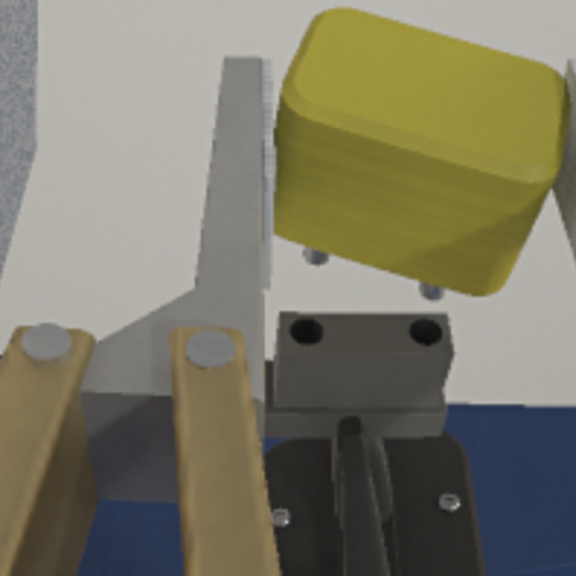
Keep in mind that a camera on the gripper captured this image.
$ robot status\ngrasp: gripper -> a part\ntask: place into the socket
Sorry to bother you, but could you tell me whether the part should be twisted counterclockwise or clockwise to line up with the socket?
Counterclockwise

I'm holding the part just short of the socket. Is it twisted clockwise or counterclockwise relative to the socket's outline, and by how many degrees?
Clockwise, 18 degrees.

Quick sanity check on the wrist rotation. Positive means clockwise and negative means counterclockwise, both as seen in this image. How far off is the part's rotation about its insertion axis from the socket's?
18°

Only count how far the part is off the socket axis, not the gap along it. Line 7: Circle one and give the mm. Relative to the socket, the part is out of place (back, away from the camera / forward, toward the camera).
Back, away from the camera, 5.1 mm

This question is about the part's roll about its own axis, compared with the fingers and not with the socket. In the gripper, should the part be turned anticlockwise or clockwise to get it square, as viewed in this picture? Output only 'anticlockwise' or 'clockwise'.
anticlockwise

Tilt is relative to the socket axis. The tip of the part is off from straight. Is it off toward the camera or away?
away

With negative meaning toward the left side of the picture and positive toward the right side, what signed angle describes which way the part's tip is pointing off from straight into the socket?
-4°
